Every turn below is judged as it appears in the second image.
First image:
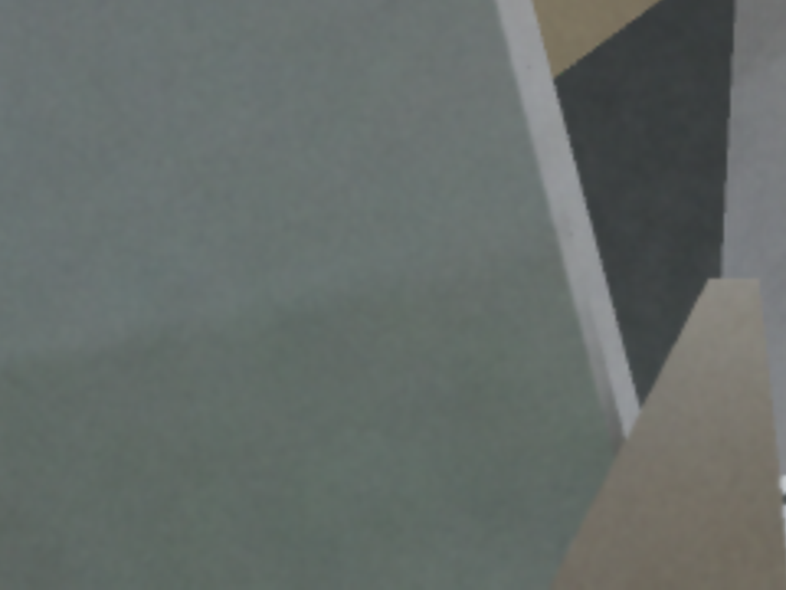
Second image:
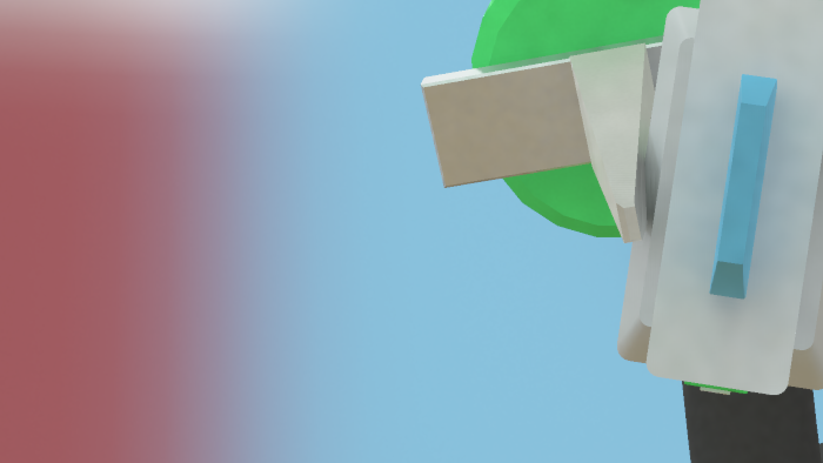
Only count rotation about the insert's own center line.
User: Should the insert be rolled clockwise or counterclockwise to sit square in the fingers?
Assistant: counterclockwise
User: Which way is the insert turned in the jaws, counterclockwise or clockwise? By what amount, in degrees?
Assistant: 18° clockwise
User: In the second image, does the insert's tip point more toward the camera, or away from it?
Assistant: toward
